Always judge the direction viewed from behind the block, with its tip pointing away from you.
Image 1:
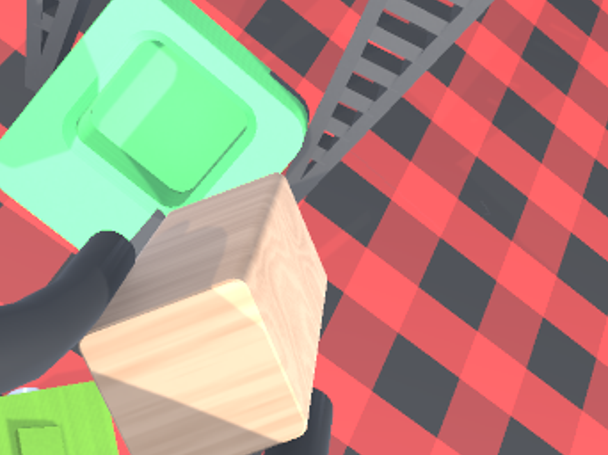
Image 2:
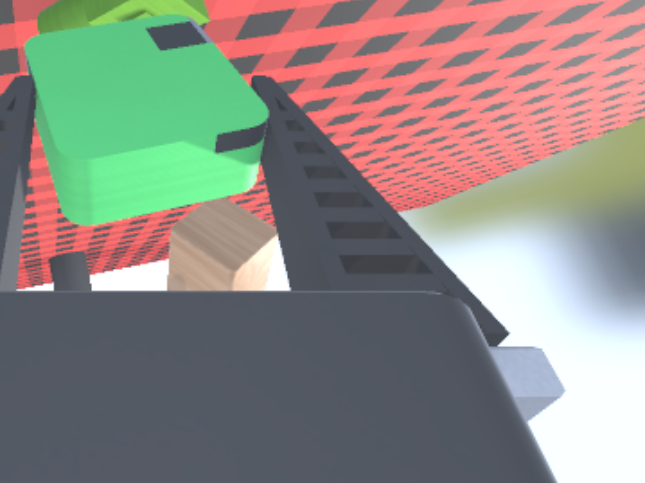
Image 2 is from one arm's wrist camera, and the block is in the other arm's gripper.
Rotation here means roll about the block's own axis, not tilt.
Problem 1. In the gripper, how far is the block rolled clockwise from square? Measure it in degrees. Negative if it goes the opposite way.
28

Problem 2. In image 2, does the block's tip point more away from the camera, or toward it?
toward

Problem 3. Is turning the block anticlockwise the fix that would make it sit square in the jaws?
yes
